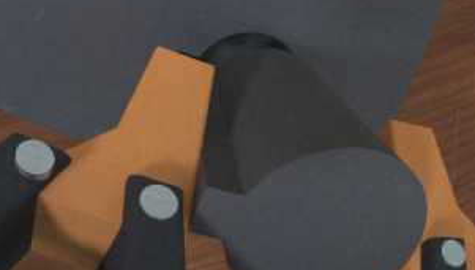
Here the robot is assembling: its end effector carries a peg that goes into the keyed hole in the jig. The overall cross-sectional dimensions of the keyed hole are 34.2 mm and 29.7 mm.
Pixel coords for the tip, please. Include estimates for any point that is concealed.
(263, 107)
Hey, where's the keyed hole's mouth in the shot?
(245, 90)
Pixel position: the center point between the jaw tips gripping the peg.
(280, 131)
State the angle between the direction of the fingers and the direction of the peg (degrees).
32°
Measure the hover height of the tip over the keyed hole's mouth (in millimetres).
10.0 mm
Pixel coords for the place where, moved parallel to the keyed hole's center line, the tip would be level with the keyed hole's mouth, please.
(249, 91)
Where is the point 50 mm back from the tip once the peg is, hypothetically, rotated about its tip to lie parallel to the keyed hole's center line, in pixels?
(386, 235)
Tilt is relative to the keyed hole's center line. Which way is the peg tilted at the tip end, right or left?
Right
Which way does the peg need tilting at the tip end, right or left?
Left
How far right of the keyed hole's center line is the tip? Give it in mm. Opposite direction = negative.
1.0
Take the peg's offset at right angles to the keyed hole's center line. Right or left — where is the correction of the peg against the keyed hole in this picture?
Left
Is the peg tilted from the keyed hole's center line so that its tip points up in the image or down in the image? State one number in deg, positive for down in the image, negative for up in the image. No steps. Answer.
4
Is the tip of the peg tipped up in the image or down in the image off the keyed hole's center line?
down
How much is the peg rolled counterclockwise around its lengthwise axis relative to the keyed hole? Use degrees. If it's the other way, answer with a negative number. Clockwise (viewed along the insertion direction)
1
